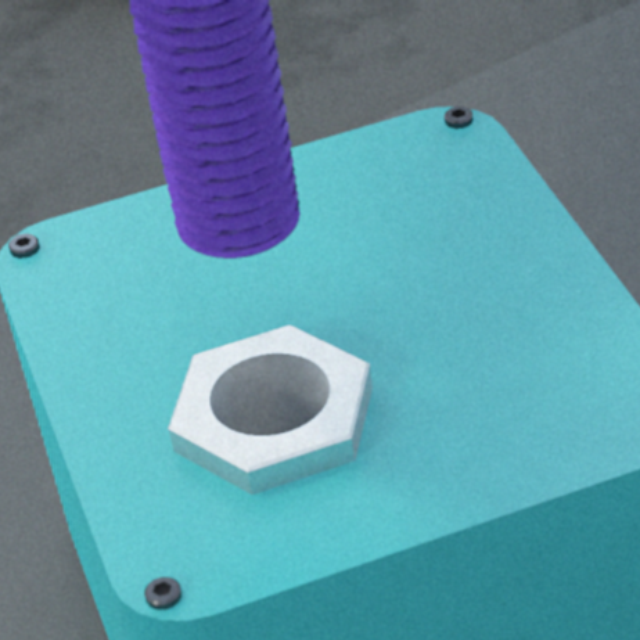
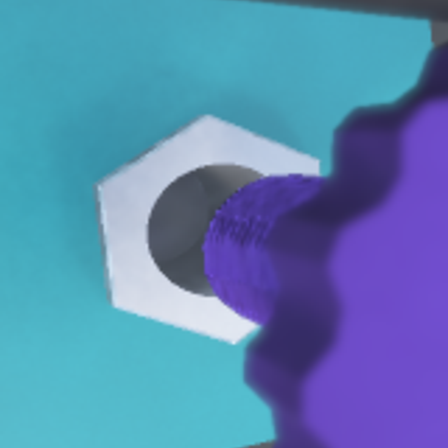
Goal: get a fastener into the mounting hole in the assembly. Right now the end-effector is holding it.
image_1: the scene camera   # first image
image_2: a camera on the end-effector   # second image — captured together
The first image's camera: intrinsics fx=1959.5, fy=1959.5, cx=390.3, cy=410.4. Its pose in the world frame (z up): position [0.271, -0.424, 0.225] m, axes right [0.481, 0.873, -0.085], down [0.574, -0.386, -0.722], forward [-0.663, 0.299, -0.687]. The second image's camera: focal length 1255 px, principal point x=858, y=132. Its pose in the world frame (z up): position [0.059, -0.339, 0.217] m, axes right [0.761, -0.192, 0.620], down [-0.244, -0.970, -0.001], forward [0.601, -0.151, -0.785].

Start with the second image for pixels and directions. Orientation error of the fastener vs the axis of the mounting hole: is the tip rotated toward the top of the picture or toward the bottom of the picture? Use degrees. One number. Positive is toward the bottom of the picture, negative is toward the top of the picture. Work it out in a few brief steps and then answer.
Tip at x=284, y=248
30 mm back along its center line: x=376, y=273
If it were straight, that would be at x=377, y=273
The difference has a component of 0.2 px toward the bottom of the picture
At about 11.76 px/mm, that's 0.2 / 11.76 = 0.0 mm
Its rear end leans asin(0.0 / 30) = 0° that way
Answer: 0
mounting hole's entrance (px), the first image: x=269, y=393
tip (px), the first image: x=238, y=221
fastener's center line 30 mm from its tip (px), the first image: x=201, y=11
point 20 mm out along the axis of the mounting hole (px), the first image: x=249, y=278
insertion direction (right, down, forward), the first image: [0.08, 0.72, 0.69]
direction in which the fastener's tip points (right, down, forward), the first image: [0.09, 0.72, 0.69]
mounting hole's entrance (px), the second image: x=222, y=230
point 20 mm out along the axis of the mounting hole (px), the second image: x=263, y=241
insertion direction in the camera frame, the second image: [-0.62, 0.00, 0.78]
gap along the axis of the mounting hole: 29.1 mm
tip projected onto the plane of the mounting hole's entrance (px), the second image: x=222, y=231
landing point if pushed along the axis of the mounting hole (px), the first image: x=269, y=393
